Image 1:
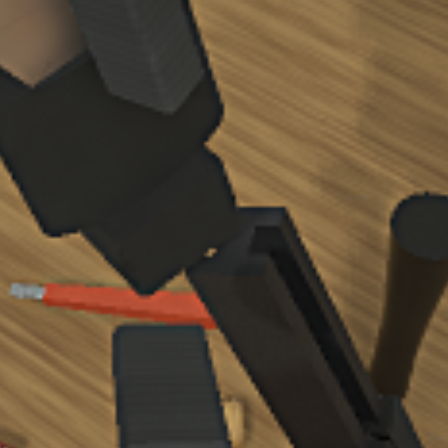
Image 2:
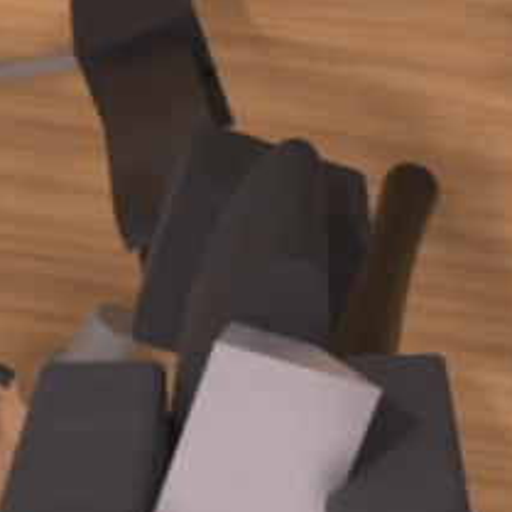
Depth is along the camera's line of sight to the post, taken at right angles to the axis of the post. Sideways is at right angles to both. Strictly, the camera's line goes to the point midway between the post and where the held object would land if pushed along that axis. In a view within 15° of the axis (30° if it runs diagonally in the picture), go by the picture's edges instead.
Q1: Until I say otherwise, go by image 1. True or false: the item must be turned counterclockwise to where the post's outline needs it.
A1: True
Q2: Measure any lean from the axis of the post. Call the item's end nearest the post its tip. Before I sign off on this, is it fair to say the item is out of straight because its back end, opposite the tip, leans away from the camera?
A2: No
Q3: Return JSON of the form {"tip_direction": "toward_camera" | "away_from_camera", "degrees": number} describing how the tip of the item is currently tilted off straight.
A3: {"tip_direction": "away_from_camera", "degrees": 7}
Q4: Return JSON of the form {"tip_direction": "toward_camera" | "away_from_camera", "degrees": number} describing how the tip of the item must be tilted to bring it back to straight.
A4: {"tip_direction": "toward_camera", "degrees": 7}
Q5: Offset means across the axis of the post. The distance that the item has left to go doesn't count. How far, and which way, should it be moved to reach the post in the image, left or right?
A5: 8.5 mm right
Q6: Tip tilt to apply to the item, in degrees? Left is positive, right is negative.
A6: -5°
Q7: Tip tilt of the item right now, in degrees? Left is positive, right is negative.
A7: +5°
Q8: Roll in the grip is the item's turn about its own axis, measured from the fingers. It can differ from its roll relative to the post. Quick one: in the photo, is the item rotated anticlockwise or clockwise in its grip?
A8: It's rotated clockwise in its grip.
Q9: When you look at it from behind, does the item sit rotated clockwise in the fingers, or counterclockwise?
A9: clockwise
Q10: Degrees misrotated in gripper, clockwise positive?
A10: +20°
